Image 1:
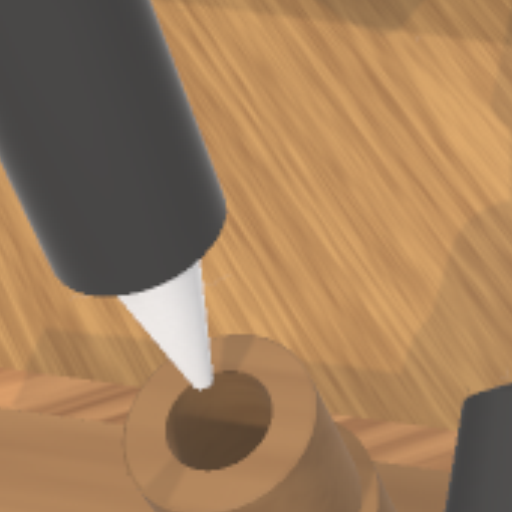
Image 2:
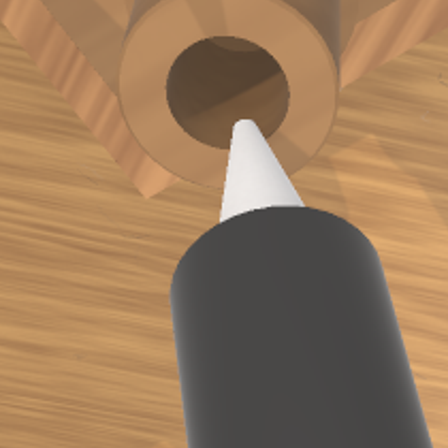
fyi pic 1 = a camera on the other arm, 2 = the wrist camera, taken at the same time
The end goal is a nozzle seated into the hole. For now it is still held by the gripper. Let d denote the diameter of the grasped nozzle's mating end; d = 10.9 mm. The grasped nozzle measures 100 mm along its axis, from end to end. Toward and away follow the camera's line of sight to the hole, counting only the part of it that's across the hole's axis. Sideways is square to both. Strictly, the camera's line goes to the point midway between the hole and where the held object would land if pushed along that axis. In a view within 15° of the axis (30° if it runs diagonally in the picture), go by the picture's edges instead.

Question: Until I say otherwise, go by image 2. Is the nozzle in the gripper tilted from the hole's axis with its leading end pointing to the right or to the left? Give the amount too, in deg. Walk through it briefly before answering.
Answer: Leading end at (245, 129)
30 mm back along its center line: (289, 347)
If it were straight, that would be at (223, 312)
The difference has a component of 70.0 px to the right
At about 12.86 px/mm, that's 70.0 / 12.86 = 5.4 mm
Its back end leans asin(5.4 / 30) = 10° that way, so its leading end points to the left
Answer: 10° left

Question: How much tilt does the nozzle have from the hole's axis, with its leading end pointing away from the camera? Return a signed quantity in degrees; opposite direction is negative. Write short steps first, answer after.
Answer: Leading end at (245, 129)
30 mm back along its center line: (289, 347)
If it were straight, that would be at (223, 312)
The difference has a component of 30.2 px further from the camera
At about 10.44 px/mm, that's 30.2 / 10.44 = 2.9 mm
Its back end leans asin(2.9 / 30) = 6° that way, so its leading end points nearer to the camera
Answer: -6

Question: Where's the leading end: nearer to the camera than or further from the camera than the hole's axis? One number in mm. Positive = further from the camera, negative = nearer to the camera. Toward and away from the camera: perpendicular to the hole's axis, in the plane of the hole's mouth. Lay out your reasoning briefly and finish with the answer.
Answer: Image 2: leading end at (245, 129), hole at (227, 94)
Image 1: leading end at (203, 381), hole at (218, 419)
Let g be the gap along the axis, d the offset away from image 2's camera, and s the offset to the right in image 2
s ≈ 2.0 mm
In image 2 it looks 2.8 mm out along the axis: 0.45 g + 0.89 d - 0.01 s = 2.8
In image 1 it looks 4.4 mm out along the axis: 0.53 g + 0.03 d + 0.84 s = 4.4
Solving: g = 5.1 mm, d = 0.6 mm
Answer: +0.6
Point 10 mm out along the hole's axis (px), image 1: (192, 375)
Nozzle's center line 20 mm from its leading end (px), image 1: (148, 252)
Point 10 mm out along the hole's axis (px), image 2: (220, 144)
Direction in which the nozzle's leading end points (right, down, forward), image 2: [-0.18, -0.72, 0.67]
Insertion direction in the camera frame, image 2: [-0.02, -0.64, 0.77]
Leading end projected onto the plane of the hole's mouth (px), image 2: (247, 104)
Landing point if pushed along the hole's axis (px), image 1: (215, 402)

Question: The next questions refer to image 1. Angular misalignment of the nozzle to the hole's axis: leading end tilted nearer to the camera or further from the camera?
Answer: Nearer

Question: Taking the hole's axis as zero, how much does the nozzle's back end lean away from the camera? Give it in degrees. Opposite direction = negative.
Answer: +11
